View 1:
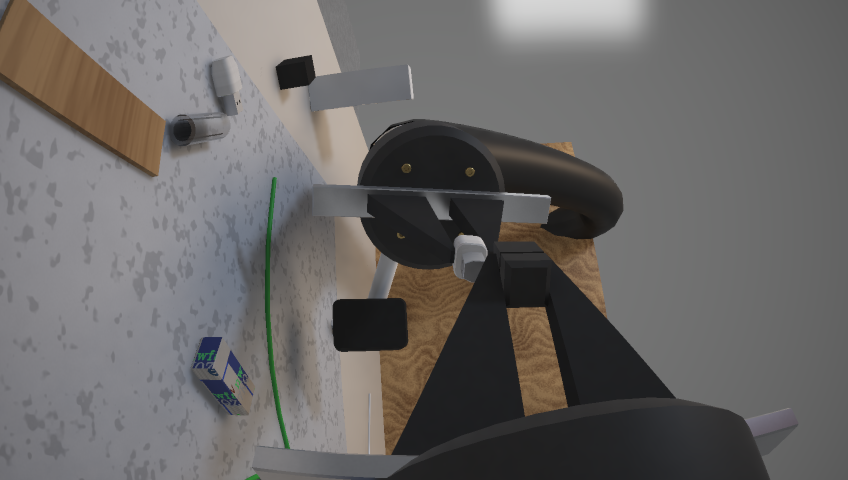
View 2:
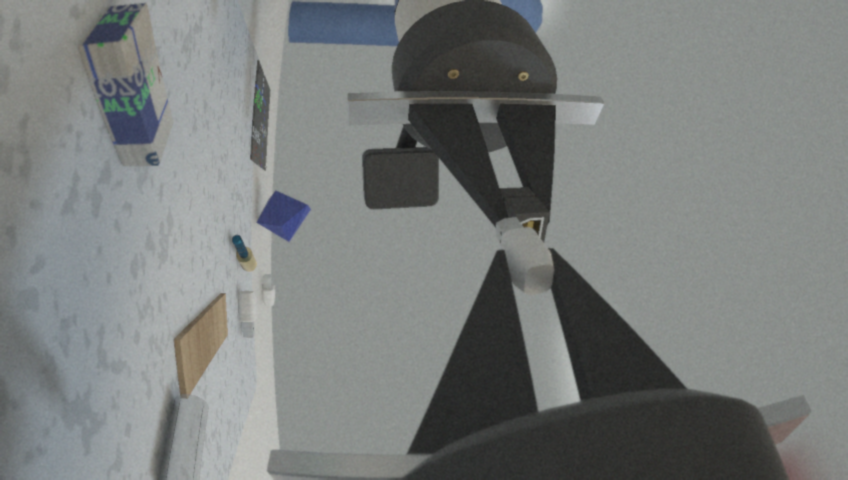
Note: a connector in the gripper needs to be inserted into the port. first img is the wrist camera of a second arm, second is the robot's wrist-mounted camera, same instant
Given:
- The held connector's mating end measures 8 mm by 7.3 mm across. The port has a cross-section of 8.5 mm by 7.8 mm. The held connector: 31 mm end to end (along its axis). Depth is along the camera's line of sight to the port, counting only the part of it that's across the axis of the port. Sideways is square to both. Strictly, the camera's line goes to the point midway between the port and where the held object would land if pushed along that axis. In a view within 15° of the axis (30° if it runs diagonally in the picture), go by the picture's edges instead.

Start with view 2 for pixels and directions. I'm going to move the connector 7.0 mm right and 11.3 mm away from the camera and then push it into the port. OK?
No. Roll the connector 5° clockwise, as seen from its rear end. Then make that move, and guide it straight in.
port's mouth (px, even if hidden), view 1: (513, 262)
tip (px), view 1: (474, 271)
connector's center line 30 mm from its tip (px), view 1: (466, 249)
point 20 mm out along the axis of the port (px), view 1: (503, 247)
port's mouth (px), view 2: (530, 230)
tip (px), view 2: (505, 228)
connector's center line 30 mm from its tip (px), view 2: (537, 277)
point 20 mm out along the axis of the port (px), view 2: (551, 259)
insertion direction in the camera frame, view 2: [-0.18, -0.50, 0.85]
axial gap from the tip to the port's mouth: 5.4 mm
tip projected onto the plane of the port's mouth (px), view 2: (500, 220)
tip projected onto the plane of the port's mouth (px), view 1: (475, 276)
